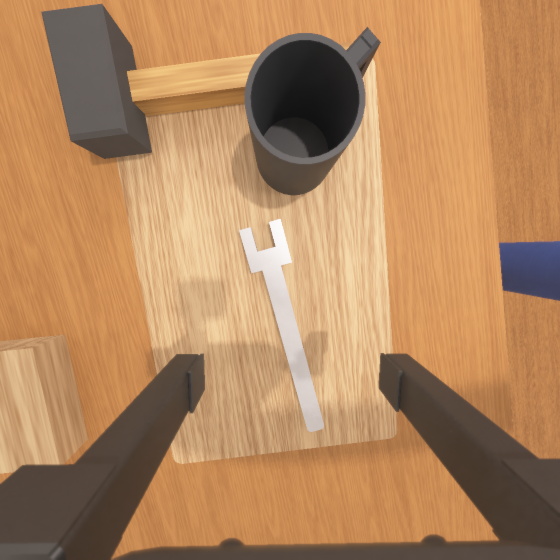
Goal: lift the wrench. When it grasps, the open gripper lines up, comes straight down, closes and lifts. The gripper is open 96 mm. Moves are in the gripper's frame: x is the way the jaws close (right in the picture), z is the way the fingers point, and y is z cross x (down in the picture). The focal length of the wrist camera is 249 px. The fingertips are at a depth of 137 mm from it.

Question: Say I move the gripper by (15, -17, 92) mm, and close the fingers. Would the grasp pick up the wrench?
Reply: No
